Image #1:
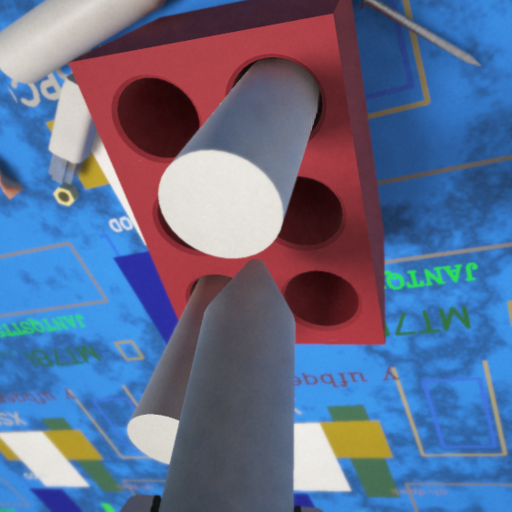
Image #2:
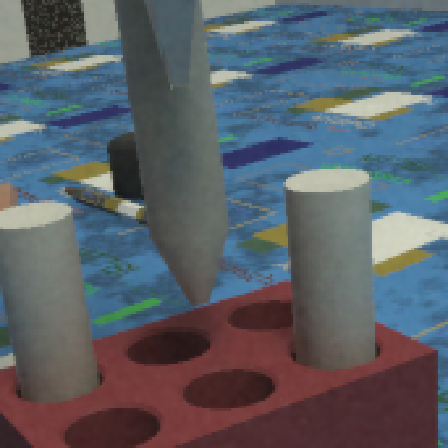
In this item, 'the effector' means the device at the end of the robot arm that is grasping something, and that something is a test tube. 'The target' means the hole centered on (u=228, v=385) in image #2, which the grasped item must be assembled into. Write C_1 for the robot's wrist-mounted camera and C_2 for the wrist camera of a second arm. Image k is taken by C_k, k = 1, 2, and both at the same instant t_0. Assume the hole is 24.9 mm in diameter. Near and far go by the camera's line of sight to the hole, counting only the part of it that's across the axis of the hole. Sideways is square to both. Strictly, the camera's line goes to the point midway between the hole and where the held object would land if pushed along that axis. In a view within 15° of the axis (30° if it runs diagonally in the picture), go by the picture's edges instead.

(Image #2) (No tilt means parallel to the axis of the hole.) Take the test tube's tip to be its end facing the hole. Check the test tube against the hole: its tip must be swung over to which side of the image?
Left

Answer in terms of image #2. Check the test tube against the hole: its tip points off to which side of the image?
Right

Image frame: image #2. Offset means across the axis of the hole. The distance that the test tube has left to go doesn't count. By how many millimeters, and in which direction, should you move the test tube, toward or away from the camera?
24 mm toward the camera

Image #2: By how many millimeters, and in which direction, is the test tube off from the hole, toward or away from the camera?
24 mm away from the camera

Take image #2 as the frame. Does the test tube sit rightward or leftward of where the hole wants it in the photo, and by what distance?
Leftward, 6 mm

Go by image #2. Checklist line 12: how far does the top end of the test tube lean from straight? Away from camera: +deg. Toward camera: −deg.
9°

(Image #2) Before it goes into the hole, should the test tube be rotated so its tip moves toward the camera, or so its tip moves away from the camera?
It should be rotated so its tip moves away from the camera.

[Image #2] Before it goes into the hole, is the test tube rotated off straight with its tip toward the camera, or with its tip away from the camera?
It's rotated with its tip toward the camera.
